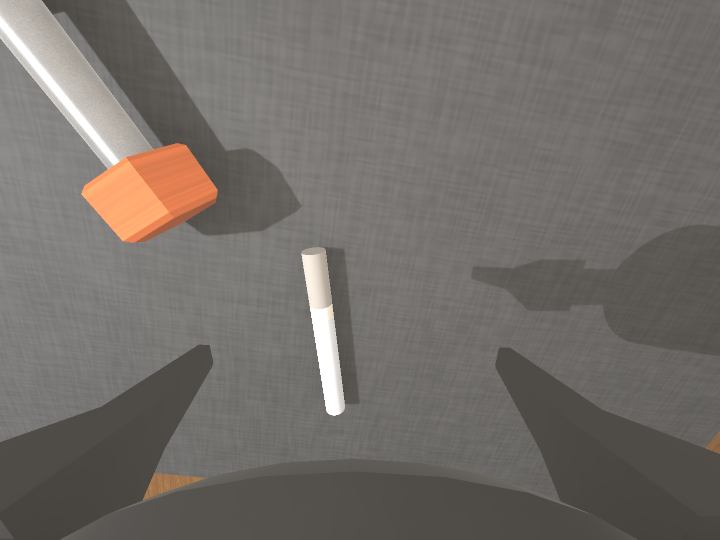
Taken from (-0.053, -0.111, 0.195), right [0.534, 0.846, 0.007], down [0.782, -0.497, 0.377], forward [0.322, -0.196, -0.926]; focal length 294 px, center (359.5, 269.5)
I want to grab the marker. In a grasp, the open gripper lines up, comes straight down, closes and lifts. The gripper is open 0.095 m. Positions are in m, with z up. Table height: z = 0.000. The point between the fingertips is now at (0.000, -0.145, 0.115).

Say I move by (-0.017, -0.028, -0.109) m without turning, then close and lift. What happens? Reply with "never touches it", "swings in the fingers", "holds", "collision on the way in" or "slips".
holds

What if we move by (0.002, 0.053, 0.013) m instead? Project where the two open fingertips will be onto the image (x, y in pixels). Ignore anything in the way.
(348, 301) and (712, 305)

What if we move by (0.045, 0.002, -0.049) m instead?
(314, 350) and (491, 352)

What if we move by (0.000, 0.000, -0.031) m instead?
(244, 307) and (465, 310)

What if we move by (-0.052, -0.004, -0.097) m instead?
(221, 187) and (384, 190)

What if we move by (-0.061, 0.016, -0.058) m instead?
(202, 155) and (418, 159)

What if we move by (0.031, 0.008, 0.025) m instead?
(270, 473) and (604, 474)

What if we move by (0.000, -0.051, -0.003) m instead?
(113, 408) and (368, 410)
